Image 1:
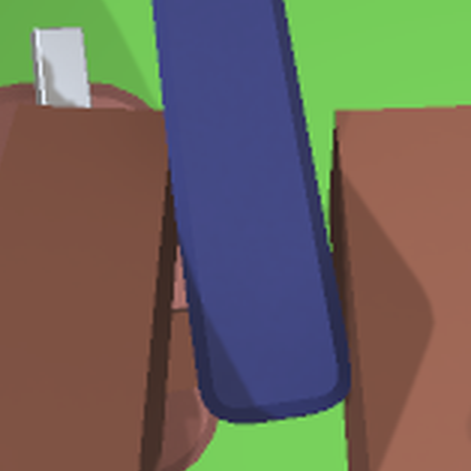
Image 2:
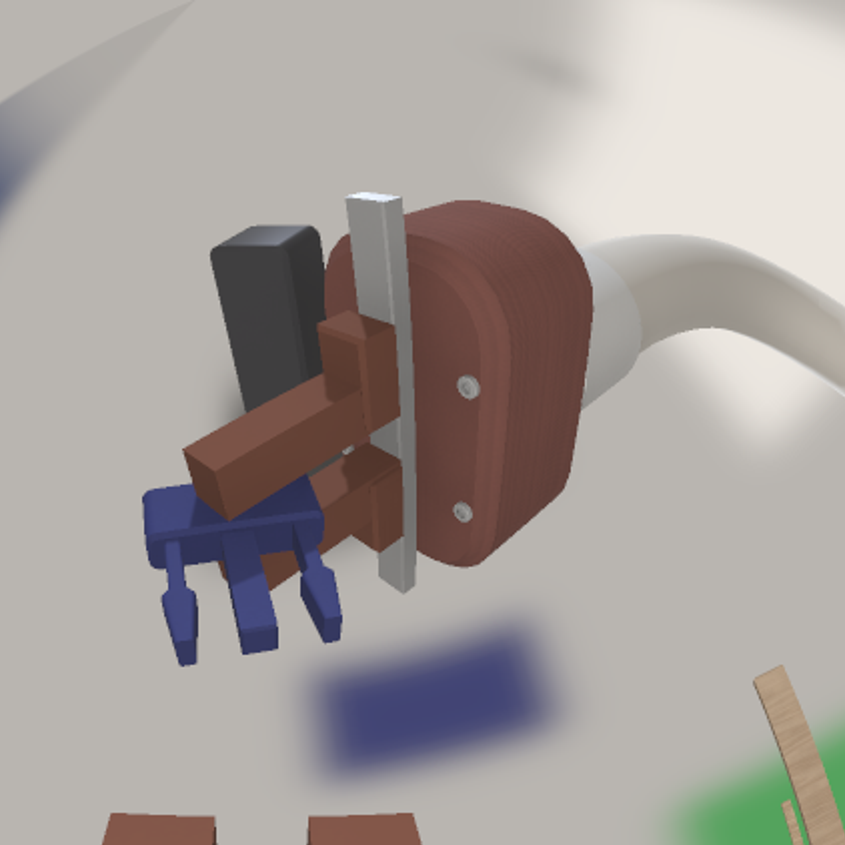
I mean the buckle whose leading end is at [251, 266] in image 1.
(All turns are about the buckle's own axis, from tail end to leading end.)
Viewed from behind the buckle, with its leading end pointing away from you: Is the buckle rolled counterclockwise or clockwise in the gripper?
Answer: Counterclockwise
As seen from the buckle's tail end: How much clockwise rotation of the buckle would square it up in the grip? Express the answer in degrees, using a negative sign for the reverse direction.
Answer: 8
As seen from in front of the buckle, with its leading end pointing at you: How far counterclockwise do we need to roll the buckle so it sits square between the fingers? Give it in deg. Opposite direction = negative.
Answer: 8
